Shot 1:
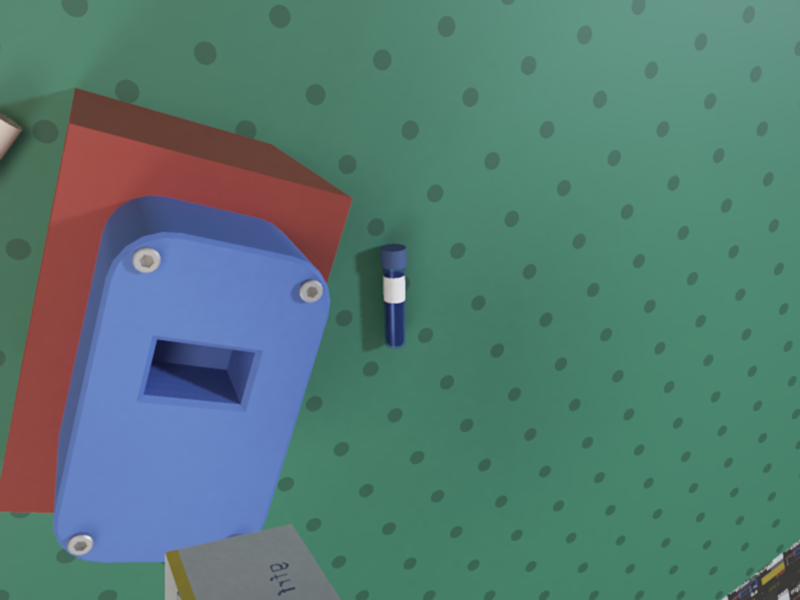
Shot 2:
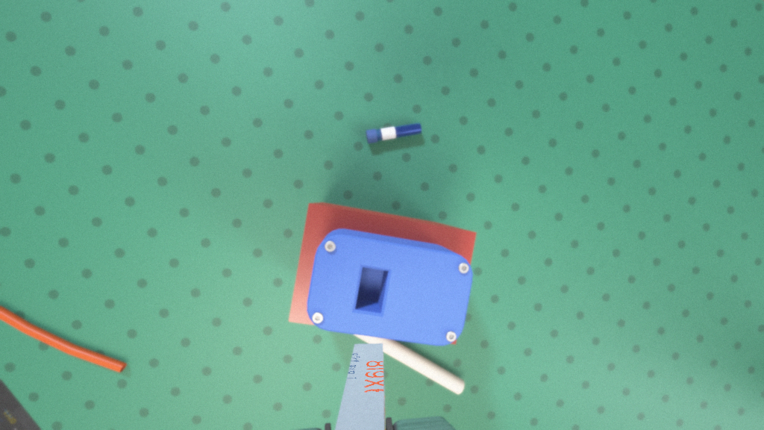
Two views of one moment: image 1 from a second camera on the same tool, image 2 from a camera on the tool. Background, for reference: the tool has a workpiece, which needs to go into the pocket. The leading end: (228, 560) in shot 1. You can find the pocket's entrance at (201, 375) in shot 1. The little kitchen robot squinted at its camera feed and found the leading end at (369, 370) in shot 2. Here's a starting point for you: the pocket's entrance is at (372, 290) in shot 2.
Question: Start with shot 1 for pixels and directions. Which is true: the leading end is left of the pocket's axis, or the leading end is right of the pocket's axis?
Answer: left
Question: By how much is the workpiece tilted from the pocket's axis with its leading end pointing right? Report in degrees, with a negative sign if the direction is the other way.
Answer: -6
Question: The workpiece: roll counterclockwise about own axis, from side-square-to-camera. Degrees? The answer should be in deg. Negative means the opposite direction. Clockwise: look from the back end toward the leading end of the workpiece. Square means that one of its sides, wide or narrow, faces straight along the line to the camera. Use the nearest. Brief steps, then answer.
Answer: Across its leading end, its midline runs from (171, 574) to (280, 548)
Square to the camera, that would run from (175, 590) to (278, 532)
So it's rolled about 21° clockwise
=> -21
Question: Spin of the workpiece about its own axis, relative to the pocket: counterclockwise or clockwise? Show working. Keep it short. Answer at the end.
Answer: Across its leading end, its midline runs from (171, 574) to (280, 548)
Matched to the pocket, that would run from (172, 563) to (279, 557)
So it's rolled about 12° counterclockwise
=> counterclockwise
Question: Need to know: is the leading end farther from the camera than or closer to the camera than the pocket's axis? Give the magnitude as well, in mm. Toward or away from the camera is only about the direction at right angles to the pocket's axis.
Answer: closer, 5.4 mm
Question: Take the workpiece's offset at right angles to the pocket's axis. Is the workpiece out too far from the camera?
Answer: No
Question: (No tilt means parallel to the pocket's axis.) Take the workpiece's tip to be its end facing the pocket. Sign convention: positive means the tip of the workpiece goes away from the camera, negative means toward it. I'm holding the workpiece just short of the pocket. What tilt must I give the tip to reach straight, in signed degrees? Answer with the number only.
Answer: -4
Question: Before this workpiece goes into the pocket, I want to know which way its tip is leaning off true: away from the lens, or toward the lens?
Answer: Away from the lens
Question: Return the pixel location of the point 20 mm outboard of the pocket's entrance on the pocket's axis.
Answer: (219, 430)
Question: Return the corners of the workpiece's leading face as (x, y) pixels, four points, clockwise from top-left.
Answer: (171, 552), (281, 528), (280, 568), (171, 595)
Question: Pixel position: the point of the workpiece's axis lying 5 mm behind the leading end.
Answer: (240, 587)
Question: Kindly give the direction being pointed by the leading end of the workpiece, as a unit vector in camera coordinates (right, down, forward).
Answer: [-0.48, -0.26, 0.84]
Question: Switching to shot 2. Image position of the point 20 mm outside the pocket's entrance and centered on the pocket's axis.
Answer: (375, 306)
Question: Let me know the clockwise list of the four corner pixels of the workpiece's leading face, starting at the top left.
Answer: (358, 346), (379, 345), (381, 395), (360, 396)
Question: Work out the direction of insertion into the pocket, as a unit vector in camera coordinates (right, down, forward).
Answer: [-0.09, -0.04, 0.99]
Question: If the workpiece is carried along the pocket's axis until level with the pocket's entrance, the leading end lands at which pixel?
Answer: (362, 303)
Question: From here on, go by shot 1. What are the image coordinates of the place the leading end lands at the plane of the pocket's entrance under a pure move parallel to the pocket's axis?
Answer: (174, 356)
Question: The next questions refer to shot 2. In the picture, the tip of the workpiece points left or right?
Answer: right
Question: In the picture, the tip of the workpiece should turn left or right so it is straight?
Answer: left
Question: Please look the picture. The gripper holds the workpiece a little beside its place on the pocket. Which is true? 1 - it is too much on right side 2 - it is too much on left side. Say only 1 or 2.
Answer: 2
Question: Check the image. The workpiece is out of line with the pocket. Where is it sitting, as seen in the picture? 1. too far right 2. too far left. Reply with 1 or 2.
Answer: 2
